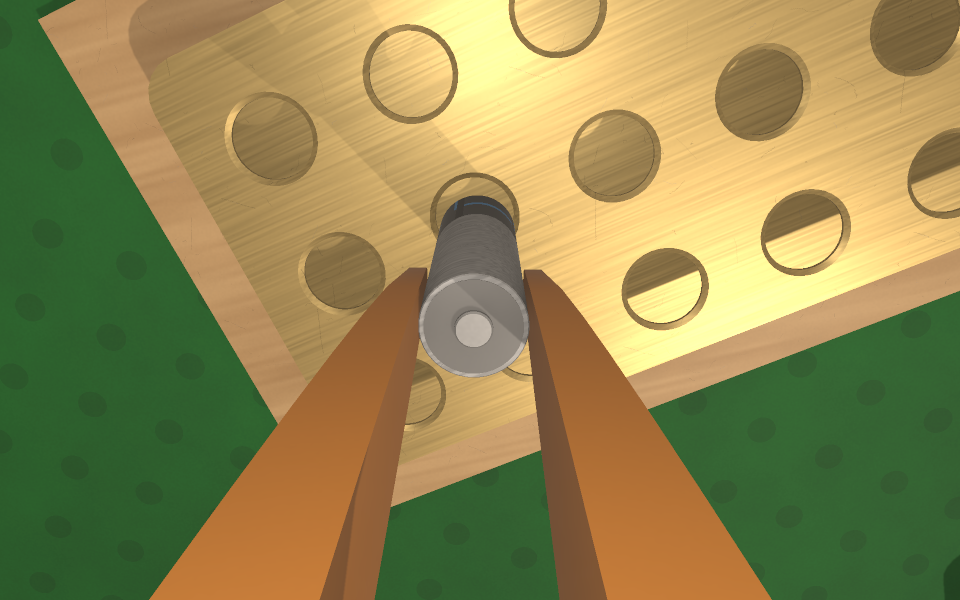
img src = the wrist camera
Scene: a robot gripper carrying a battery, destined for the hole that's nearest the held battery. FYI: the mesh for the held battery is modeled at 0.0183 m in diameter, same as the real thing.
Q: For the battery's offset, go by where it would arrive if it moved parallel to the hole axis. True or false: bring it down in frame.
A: False
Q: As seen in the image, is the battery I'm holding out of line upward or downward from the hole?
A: downward
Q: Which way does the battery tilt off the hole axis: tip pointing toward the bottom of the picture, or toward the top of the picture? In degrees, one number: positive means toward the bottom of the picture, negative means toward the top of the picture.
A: 0
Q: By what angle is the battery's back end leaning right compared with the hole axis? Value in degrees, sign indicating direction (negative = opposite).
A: 0
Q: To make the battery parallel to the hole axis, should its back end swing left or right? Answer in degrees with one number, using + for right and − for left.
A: 0
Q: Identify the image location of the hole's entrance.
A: [474, 217]
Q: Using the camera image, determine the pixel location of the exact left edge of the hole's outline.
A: [435, 217]
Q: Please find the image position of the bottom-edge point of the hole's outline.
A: [474, 255]
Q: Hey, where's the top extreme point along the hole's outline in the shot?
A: [474, 178]
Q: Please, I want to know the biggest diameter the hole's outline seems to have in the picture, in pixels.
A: 79
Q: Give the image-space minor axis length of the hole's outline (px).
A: 77
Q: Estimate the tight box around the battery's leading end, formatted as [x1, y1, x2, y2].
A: [440, 194, 514, 267]
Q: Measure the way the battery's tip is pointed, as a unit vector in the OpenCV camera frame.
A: [0.01, -0.33, 0.95]
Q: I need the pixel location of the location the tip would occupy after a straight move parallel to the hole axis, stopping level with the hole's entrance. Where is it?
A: [477, 226]
